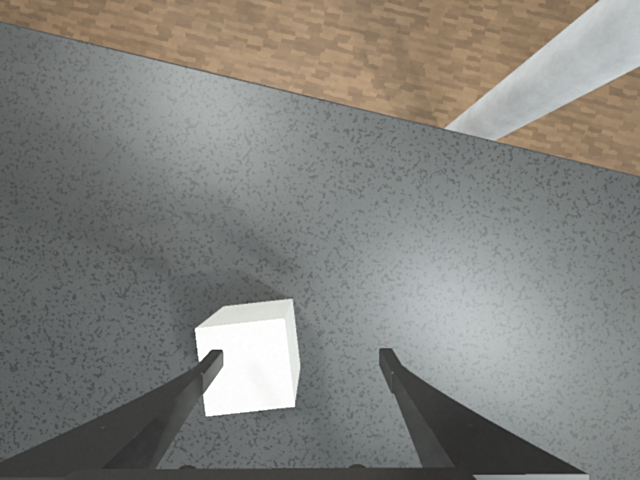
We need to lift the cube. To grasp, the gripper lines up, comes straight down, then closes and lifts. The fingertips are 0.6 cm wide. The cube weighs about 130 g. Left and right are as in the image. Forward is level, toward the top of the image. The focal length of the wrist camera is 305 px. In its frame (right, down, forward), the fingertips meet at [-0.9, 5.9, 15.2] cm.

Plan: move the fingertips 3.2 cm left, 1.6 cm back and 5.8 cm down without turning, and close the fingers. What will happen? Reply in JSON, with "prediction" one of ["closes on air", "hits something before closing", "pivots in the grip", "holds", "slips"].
{"prediction": "holds"}
